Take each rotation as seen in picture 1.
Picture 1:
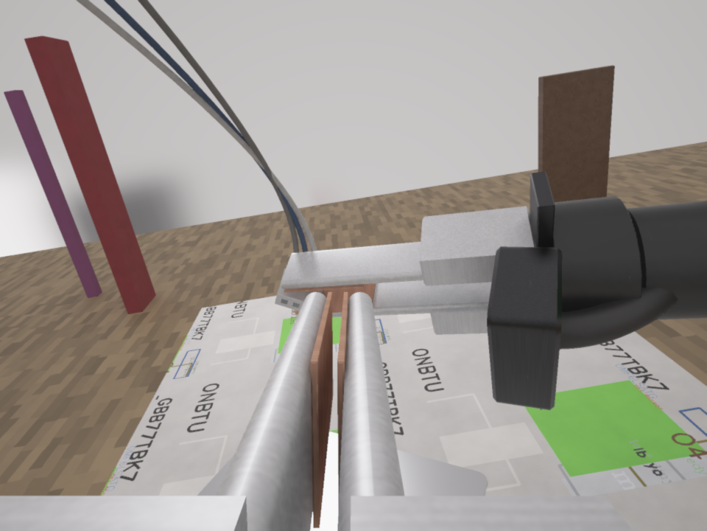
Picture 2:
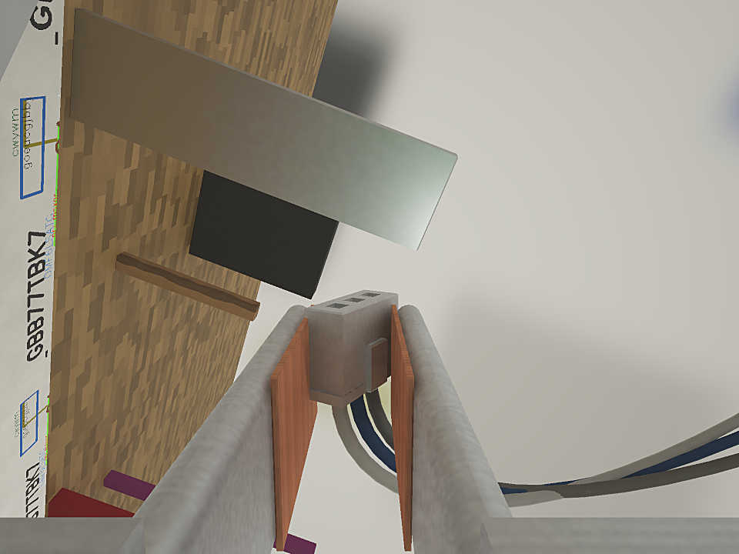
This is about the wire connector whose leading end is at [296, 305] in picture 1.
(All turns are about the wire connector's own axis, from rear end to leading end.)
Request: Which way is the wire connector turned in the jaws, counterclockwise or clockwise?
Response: Clockwise
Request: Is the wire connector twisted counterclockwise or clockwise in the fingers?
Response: Clockwise
